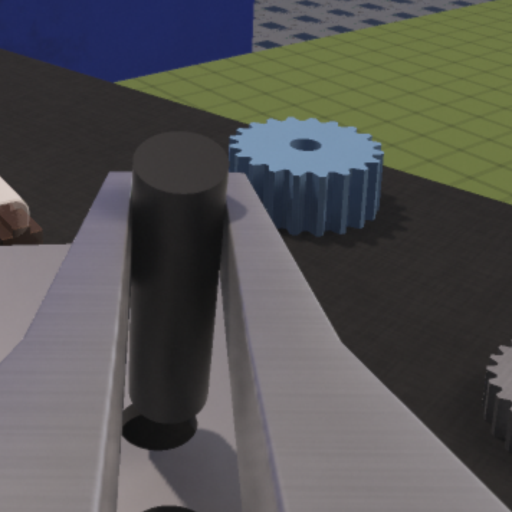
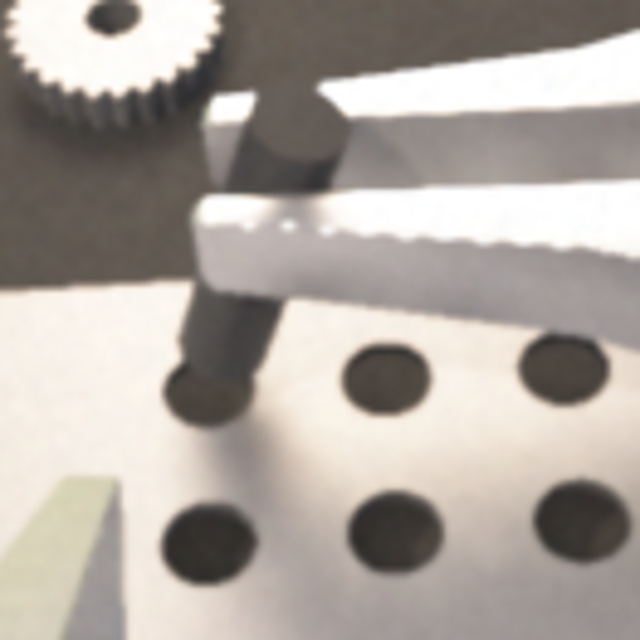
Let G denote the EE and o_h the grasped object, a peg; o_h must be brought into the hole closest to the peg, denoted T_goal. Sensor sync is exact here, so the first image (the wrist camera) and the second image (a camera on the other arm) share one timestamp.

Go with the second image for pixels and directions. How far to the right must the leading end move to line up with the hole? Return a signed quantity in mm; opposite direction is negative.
-3.0

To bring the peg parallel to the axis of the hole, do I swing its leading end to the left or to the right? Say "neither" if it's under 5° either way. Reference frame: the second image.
Right

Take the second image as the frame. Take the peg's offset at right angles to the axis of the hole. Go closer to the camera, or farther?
Closer.

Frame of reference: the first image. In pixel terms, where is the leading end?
(168, 388)

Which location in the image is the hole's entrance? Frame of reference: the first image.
(157, 423)

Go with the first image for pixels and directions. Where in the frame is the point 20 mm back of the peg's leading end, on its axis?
(173, 307)

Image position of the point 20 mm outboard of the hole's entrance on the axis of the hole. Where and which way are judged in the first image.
(158, 322)

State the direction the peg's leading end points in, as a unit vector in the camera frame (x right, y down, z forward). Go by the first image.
[-0.04, 0.83, 0.55]

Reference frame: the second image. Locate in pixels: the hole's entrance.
(209, 389)

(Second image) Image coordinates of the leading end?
(222, 344)

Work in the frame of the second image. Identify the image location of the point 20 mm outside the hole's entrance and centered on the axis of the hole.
(195, 309)

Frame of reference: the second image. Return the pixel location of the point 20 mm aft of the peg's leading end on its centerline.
(251, 261)

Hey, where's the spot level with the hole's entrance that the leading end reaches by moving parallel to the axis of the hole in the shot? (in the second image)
(228, 379)

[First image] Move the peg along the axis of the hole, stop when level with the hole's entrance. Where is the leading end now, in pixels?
(167, 433)

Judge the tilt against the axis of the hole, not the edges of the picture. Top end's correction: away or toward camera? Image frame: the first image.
away

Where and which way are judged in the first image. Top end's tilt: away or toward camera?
toward

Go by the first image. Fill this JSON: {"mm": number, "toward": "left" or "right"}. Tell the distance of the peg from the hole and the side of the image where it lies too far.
{"mm": 1.8, "toward": "right"}

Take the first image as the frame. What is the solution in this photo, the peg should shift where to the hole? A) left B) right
A
